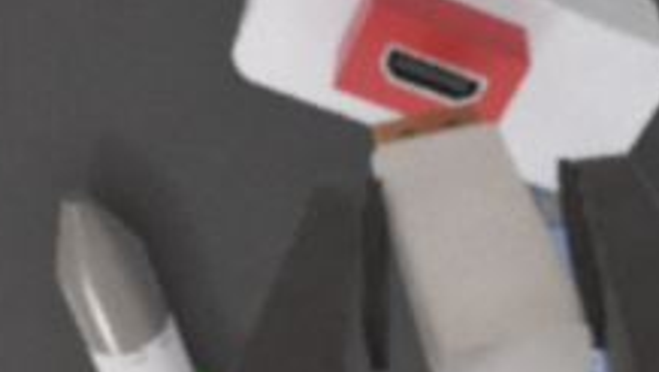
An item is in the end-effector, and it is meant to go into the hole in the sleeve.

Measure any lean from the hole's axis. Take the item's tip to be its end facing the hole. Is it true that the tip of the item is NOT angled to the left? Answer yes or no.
no
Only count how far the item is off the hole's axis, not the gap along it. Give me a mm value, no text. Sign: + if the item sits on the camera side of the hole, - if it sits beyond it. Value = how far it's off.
-2.1
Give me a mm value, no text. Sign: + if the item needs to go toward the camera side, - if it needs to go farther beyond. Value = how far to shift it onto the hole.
2.1
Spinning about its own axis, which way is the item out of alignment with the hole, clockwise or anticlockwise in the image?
It's out anticlockwise.
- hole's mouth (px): [431, 77]
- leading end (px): [424, 125]
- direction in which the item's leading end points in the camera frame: [-0.20, -0.55, 0.81]
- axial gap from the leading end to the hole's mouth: 9.0 mm
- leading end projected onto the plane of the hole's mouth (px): [424, 90]
